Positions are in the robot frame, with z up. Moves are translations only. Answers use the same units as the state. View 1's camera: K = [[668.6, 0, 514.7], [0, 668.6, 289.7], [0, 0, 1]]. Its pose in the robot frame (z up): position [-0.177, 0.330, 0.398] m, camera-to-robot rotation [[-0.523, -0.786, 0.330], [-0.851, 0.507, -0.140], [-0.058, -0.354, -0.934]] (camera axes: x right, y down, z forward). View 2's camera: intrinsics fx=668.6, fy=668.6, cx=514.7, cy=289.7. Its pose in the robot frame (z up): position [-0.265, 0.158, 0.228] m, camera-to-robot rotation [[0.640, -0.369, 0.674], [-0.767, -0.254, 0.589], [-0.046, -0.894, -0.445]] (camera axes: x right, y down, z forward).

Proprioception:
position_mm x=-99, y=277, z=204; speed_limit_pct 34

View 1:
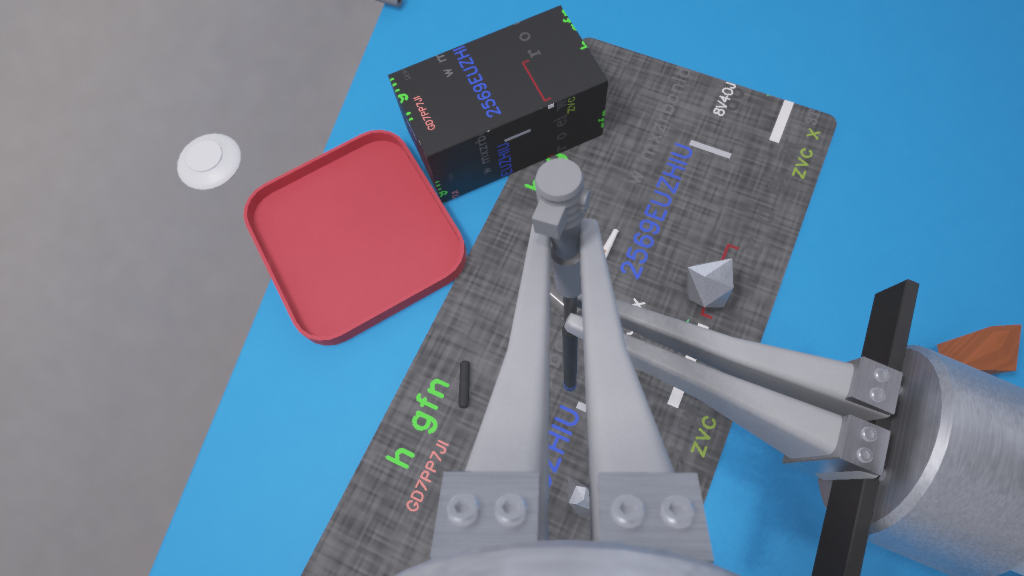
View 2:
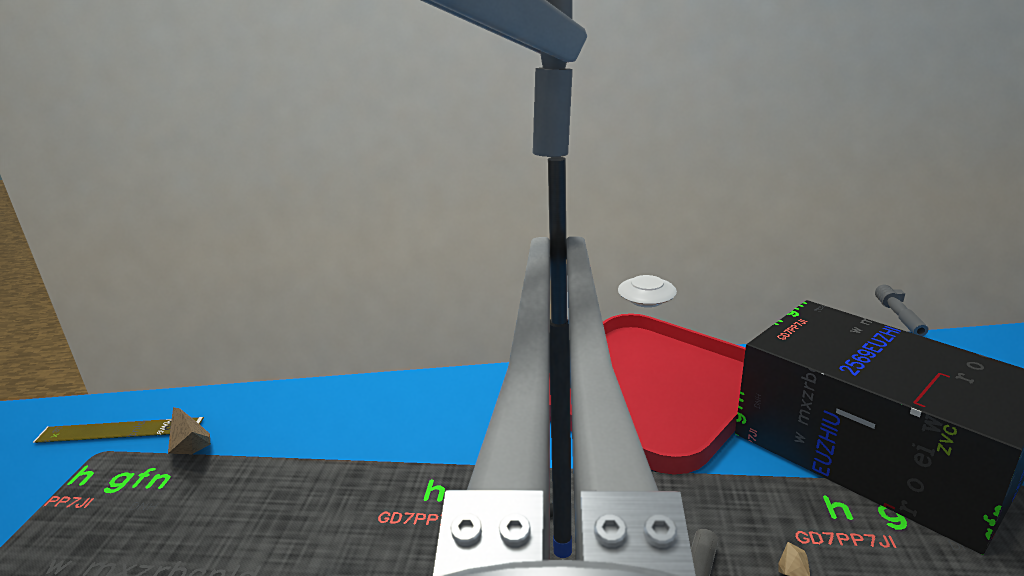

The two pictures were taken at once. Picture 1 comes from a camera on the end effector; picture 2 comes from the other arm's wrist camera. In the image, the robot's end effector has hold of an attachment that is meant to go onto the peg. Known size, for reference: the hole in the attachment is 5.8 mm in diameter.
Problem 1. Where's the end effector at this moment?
x=-99, y=277, z=204
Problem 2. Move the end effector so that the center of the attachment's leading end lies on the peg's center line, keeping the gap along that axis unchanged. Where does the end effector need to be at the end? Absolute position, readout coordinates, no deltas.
x=-97, y=276, z=204
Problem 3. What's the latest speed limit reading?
34%
